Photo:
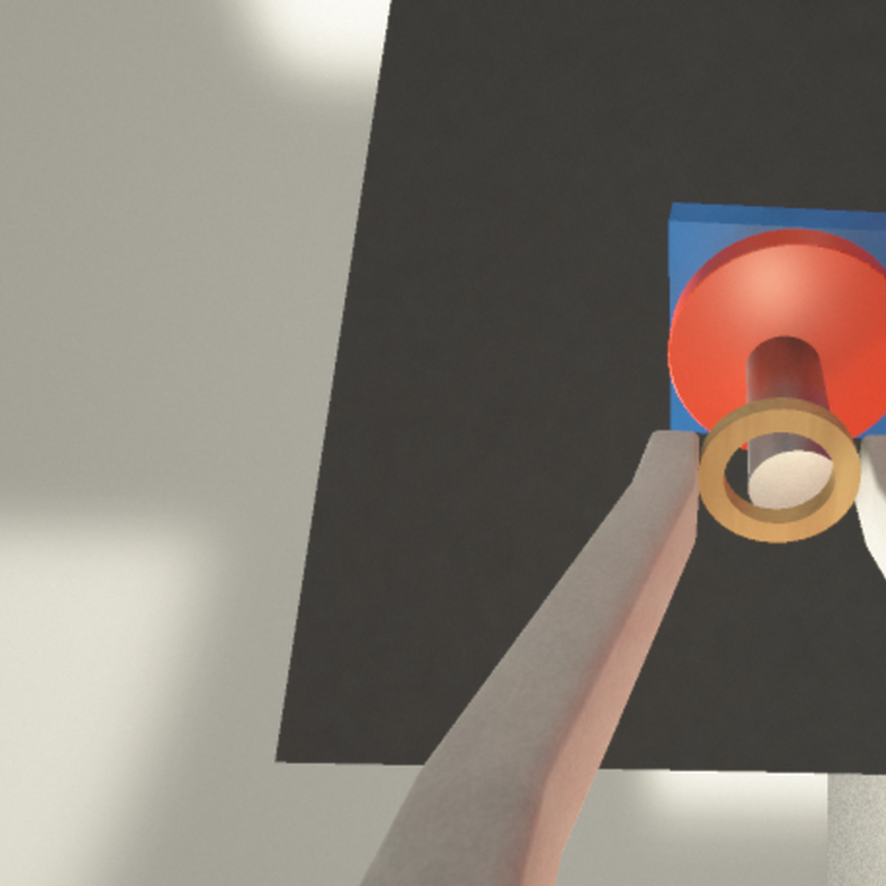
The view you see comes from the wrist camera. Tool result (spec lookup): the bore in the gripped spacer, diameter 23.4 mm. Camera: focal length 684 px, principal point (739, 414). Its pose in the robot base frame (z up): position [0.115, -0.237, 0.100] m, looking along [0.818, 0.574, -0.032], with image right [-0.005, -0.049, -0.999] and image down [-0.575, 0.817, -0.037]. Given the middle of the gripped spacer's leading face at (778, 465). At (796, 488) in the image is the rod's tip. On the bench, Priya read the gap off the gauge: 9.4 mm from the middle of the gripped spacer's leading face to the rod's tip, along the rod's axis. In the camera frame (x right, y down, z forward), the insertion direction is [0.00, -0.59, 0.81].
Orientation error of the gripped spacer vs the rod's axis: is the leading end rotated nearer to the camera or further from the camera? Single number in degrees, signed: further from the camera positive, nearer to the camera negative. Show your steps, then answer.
Leading end at (778, 465)
10 mm back along its center line: (780, 494)
If it were straight, that would be at (780, 497)
The difference has a component of 3.3 px nearer to the camera
At about 3.66 px/mm, that's 3.3 / 3.66 = 0.9 mm
Its rear end leans asin(0.9 / 10) = 5° that way, so its leading end points further from the camera
So: 5
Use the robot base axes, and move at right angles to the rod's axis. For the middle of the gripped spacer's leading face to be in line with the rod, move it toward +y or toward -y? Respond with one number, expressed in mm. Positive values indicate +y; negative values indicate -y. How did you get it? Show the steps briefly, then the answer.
Move to the right ≈ 3.6 mm, along [0.00, -0.16, -0.99]
Move further from the camera ≈ 15.3 mm, along [0.01, 0.99, -0.16]
y: 3.6 × -0.16 + 15.3 × 0.99 = 14.6 mm
So: 14.6
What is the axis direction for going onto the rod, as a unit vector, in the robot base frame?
[1.00, -0.01, 0.00]
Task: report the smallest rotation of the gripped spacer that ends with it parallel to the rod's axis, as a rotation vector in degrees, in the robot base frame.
[0, 0, -5]
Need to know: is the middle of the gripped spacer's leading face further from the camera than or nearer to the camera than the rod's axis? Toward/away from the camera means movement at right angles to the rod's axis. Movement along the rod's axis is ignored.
nearer
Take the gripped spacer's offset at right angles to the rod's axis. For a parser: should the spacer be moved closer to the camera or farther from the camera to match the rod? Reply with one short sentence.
It should be moved farther from the camera.
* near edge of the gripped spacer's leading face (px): (771, 397)
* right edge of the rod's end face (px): (843, 484)
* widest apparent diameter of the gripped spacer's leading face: 158 px
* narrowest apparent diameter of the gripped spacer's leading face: 130 px
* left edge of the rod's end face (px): (748, 492)
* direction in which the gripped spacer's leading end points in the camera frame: [-0.01, -0.51, 0.86]
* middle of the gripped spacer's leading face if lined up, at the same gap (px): (798, 515)
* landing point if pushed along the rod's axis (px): (776, 438)
